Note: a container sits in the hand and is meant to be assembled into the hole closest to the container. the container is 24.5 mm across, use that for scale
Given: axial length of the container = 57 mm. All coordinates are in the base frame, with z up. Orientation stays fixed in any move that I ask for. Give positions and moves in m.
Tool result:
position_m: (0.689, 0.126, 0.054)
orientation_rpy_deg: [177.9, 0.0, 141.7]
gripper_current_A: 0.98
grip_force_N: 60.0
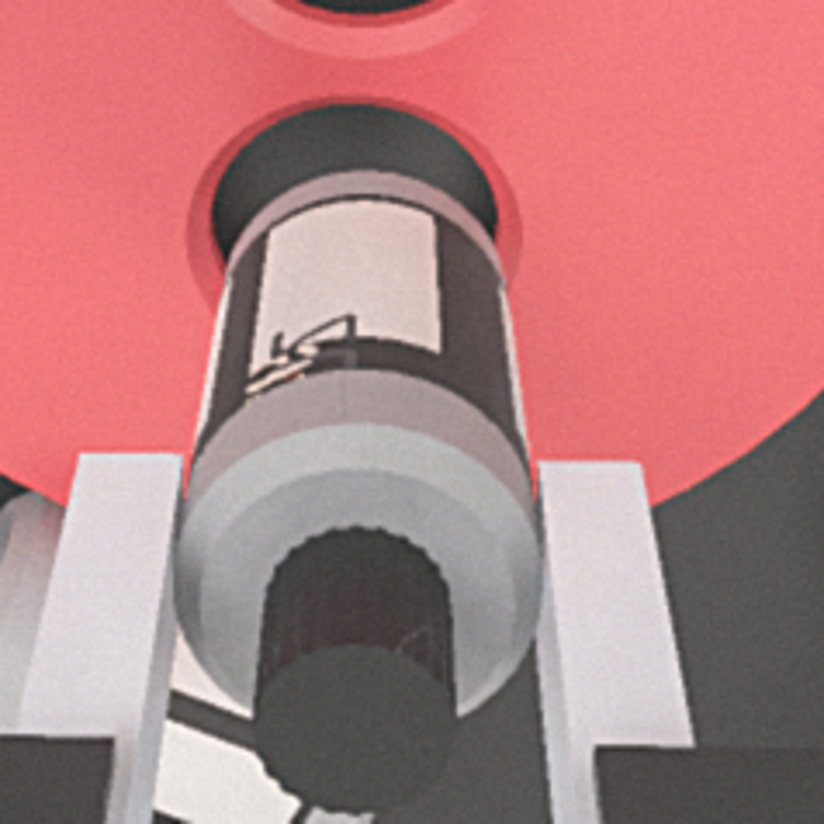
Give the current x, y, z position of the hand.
(0.689, 0.126, 0.054)
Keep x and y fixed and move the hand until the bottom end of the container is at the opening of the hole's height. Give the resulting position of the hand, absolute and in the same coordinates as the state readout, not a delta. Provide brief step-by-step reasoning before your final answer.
Now at (0.689, 0.126, 0.054)
Move by (0.000, 0.000, -0.011)
x: 0.689 + 0.000 = 0.689
y: 0.126 + 0.000 = 0.126
z: 0.054 - 0.011 = 0.043
Answer: (0.689, 0.126, 0.043)
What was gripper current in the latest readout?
0.98 A
